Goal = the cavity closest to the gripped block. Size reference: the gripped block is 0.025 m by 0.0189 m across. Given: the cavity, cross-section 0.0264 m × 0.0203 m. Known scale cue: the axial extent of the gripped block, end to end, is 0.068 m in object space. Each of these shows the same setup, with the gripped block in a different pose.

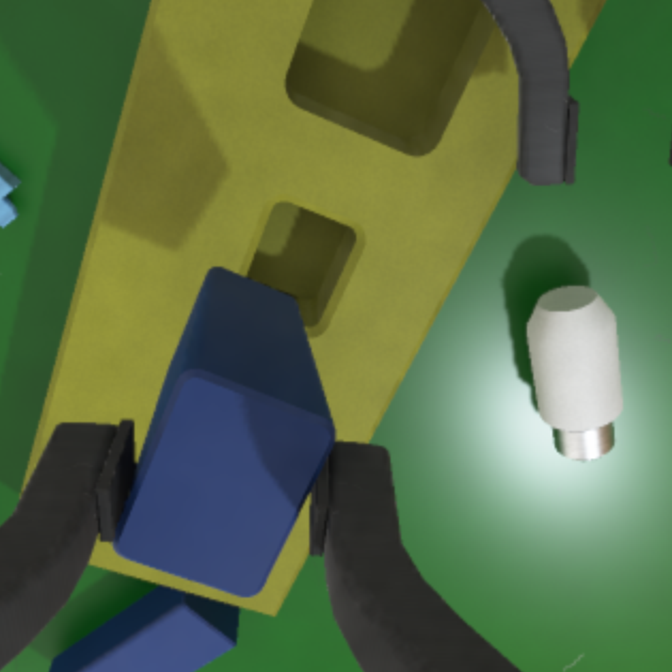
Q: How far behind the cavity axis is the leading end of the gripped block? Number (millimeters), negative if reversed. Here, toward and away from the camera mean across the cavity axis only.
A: 5
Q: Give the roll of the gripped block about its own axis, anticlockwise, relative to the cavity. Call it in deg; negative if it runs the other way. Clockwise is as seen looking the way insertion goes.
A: -2
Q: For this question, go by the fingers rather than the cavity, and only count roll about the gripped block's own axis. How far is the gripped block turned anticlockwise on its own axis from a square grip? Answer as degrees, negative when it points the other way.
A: -19
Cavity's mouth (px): (297,270)
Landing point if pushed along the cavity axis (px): (241,286)
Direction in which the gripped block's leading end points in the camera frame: [-0.08, -0.35, 0.93]

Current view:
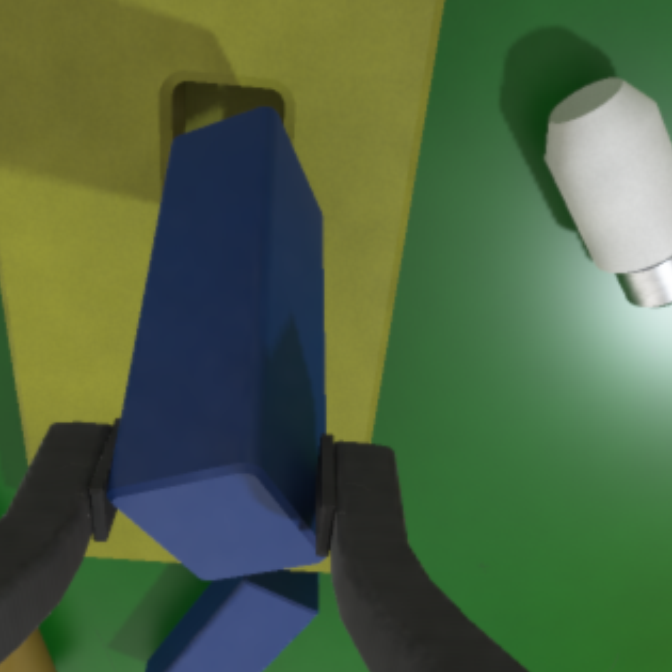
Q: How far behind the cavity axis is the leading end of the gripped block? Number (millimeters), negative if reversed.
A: -2
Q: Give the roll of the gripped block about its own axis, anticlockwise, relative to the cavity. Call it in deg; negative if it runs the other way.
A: 25
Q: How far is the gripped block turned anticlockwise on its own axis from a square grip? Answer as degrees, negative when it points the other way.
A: 25
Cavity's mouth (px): (226,163)
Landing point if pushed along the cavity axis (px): (254,162)
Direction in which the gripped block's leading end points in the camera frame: [0.00, -0.80, 0.60]

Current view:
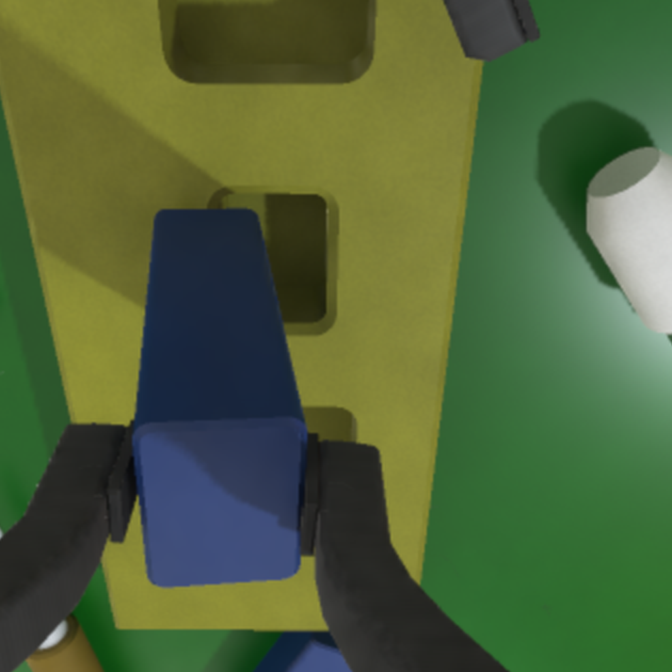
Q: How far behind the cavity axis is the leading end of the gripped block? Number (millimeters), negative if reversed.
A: 3
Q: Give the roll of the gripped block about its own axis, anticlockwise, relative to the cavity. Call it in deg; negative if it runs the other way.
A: -3
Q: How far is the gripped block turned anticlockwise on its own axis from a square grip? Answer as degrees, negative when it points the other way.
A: 2
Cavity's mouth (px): (274,265)
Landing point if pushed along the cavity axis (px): (209,268)
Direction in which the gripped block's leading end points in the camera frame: [-0.13, -0.56, 0.82]

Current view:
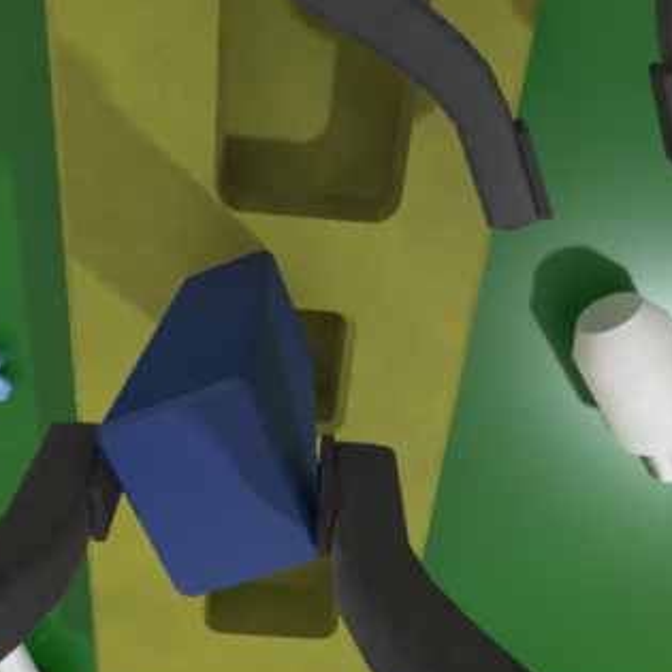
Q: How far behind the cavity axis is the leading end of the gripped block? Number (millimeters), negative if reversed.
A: -11
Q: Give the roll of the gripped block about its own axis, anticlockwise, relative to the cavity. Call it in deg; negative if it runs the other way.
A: 25
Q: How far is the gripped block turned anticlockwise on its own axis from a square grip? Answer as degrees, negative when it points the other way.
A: 25
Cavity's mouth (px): (292,371)
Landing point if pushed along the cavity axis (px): (249,316)
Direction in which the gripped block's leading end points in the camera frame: [-0.01, -0.40, 0.91]

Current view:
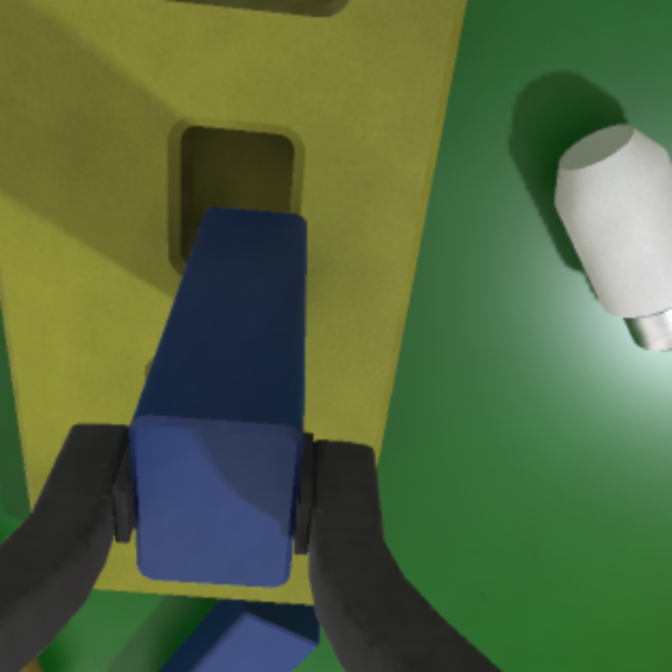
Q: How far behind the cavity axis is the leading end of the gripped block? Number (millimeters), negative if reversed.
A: 11
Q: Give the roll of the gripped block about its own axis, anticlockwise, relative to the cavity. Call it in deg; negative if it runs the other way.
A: 1
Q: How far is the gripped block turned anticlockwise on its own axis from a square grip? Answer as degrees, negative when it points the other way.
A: 0
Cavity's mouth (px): (234,207)
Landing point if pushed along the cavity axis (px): (254,269)
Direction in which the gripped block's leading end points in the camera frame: [0.01, -0.56, 0.83]
